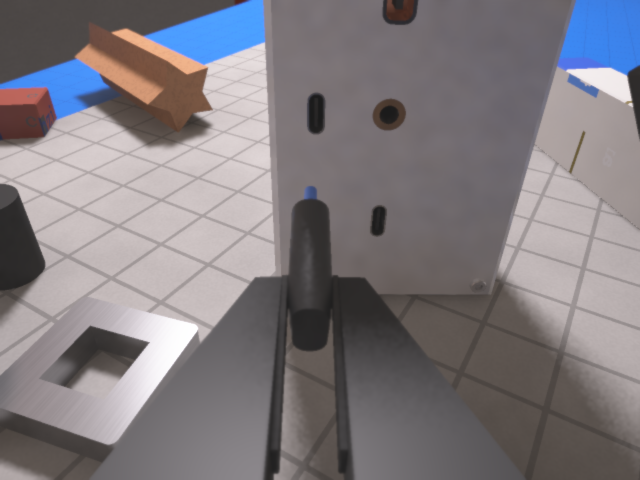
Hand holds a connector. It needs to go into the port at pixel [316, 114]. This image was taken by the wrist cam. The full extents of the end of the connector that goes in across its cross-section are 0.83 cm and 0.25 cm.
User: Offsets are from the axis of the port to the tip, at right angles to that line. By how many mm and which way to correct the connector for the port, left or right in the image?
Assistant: 1.2 mm right

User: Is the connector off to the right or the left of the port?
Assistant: It's off to the left.

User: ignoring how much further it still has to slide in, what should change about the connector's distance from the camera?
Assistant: make it closer

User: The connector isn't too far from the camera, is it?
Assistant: Yes, it is.

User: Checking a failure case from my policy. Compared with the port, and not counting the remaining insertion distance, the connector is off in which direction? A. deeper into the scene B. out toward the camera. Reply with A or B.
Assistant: A

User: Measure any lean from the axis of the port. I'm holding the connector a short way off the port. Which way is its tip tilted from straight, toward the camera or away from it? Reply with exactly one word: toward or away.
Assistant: toward

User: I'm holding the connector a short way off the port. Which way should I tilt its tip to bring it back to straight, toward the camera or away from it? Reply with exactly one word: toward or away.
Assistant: away
